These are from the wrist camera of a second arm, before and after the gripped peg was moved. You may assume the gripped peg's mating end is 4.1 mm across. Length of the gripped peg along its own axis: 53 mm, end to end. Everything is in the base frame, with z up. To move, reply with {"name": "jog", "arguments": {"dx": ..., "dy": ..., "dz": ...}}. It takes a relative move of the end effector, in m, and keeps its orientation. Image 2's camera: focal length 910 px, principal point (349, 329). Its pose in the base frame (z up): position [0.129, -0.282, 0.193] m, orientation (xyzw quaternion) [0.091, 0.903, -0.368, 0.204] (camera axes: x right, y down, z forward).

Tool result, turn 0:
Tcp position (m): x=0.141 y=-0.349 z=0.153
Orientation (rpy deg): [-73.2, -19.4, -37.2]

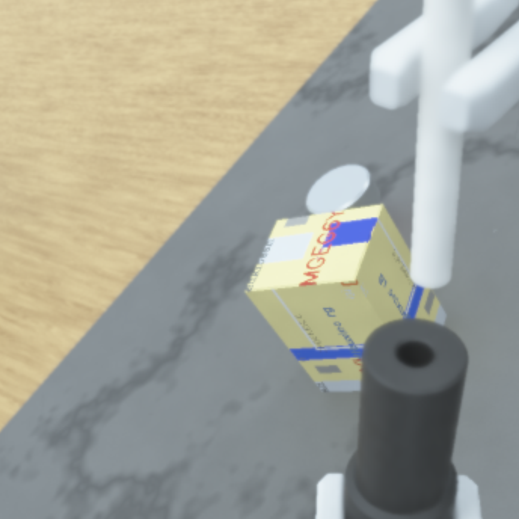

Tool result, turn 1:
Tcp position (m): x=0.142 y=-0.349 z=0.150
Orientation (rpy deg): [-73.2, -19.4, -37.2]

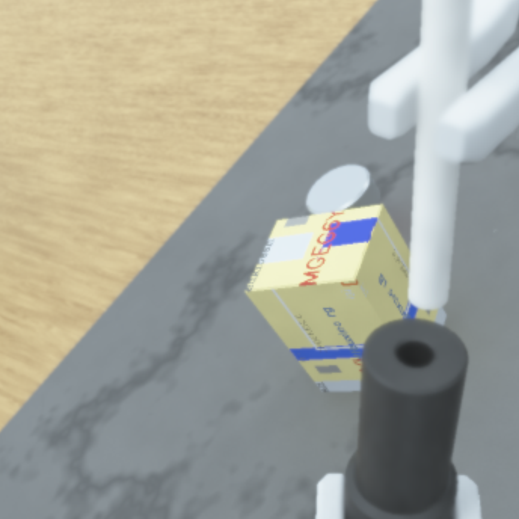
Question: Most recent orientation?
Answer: [-73.2, -19.4, -37.2]
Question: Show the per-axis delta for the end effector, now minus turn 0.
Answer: x=0.001 y=0.000 z=-0.003
